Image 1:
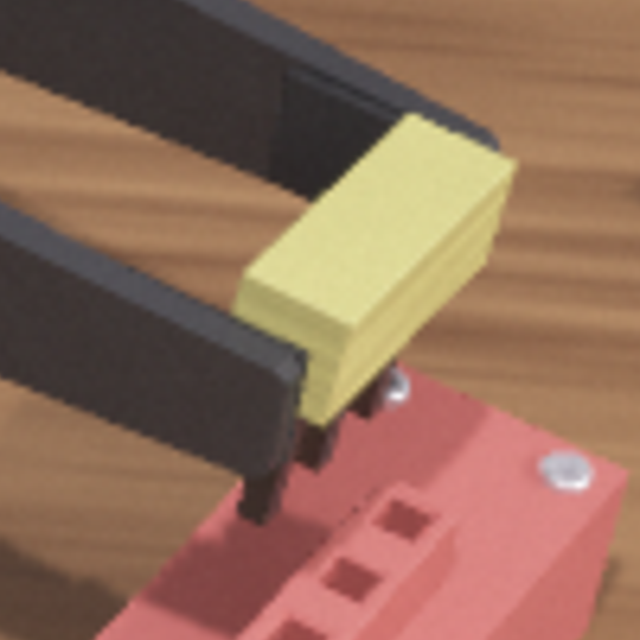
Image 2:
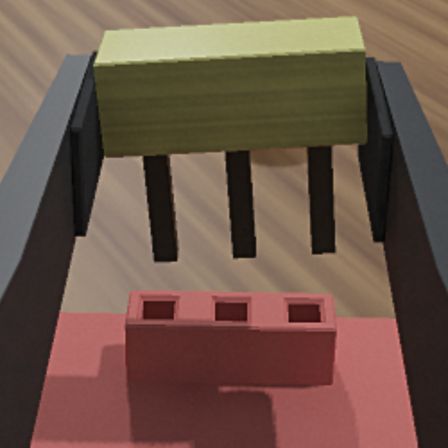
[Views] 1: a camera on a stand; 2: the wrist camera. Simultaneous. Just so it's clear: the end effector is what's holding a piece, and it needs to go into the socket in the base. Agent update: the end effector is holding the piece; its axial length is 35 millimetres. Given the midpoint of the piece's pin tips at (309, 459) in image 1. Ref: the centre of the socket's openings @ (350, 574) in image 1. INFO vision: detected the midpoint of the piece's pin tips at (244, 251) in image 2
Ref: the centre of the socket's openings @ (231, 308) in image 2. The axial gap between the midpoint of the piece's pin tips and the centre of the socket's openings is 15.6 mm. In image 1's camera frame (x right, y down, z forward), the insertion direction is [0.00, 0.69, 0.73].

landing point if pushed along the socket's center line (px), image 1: (288, 557)
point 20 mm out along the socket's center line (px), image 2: (233, 203)
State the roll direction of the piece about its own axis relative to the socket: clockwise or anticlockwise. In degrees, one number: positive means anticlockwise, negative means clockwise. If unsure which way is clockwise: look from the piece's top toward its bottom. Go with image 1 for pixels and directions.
0
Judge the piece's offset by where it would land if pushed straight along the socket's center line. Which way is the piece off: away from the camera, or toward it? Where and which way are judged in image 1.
away
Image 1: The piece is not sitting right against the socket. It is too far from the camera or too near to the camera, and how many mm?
Too far from the camera, by 0.8 mm.
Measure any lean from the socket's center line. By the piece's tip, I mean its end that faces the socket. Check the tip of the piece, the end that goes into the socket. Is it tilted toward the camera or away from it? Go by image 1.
Toward the camera
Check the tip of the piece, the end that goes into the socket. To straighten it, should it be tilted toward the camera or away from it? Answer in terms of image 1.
Away from it
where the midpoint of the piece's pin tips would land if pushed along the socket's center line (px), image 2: (242, 334)
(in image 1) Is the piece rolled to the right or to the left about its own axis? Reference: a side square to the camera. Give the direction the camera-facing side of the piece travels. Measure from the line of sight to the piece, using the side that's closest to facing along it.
left
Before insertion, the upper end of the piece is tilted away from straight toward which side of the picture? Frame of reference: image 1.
Right
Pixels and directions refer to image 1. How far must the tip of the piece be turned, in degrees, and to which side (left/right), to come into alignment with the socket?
3 degrees, right
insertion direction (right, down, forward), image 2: [-0.03, 0.90, 0.43]
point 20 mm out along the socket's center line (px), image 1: (379, 447)
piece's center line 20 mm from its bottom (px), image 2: (236, 134)
